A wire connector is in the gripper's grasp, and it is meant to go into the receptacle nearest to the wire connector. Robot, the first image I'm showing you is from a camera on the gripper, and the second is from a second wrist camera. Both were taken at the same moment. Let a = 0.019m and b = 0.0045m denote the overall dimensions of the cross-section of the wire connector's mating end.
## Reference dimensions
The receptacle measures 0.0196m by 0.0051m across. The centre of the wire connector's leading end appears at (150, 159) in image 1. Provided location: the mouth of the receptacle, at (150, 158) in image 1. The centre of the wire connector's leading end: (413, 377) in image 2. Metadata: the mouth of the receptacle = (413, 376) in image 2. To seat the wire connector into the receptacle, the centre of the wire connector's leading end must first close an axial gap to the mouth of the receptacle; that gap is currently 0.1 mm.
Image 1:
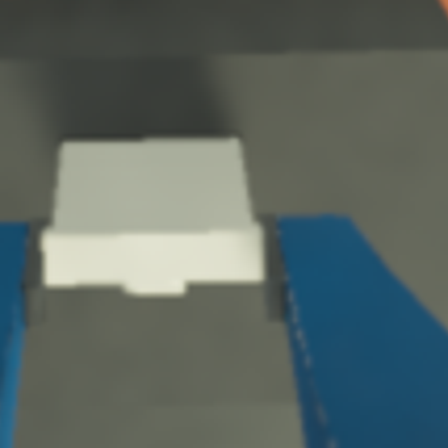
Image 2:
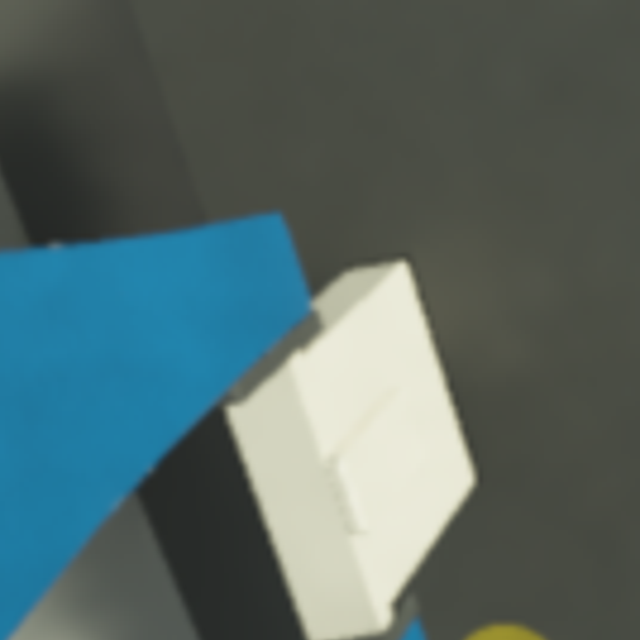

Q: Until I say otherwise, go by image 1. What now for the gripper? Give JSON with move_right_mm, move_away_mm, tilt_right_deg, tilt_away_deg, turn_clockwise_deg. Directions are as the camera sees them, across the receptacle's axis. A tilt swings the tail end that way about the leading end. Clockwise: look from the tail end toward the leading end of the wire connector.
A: {"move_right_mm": 0.0, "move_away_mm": 0.0, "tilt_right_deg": 0, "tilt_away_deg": 0, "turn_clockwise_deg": 0}
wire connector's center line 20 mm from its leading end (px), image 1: (152, 239)
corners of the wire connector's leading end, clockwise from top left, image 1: (62, 142), (238, 137), (238, 176), (64, 180)
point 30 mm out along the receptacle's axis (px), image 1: (153, 285)
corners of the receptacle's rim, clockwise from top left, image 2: (345, 267), (408, 255), (479, 480), (418, 491)
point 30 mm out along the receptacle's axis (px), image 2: (268, 541)
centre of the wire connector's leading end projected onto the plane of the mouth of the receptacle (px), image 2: (413, 376)
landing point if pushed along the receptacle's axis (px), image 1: (150, 158)
